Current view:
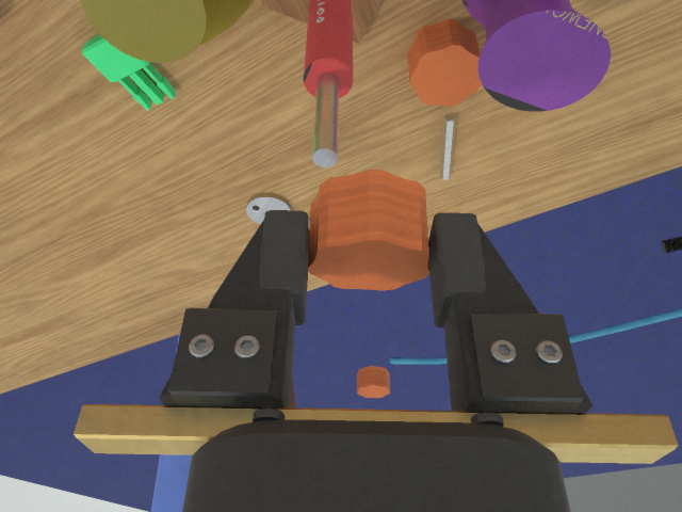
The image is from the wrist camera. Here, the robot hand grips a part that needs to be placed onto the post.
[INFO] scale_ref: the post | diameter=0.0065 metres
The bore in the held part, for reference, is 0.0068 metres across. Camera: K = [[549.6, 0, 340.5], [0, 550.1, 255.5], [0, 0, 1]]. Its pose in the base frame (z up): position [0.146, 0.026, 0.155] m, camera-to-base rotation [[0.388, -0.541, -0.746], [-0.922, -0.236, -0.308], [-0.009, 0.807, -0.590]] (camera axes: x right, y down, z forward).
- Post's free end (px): x=325, y=158
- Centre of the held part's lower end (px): x=369, y=202
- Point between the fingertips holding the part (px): x=369, y=230
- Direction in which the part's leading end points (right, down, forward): [0.02, -0.91, 0.42]
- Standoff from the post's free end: 14.0 mm
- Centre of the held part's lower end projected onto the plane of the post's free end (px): x=368, y=160
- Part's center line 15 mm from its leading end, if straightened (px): x=370, y=252

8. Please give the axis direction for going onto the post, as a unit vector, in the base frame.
[0.00, 0.00, -1.00]

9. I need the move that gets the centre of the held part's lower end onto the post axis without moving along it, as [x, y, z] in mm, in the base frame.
[-3.5, 10.4, 0.0]

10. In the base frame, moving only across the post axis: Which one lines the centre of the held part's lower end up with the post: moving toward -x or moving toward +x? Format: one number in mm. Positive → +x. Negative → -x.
-3.5

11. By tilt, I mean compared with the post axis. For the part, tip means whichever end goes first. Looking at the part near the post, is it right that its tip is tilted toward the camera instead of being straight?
Yes

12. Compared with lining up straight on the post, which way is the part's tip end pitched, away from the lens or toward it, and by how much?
Toward the lens, 11.1°

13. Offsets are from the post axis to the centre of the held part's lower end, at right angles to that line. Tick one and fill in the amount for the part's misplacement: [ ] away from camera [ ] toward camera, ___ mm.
Away from camera, 0.9 mm

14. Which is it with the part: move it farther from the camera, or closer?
Move it closer to the camera, 0.9 mm.

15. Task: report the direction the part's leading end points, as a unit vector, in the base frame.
[0.18, 0.07, -0.98]
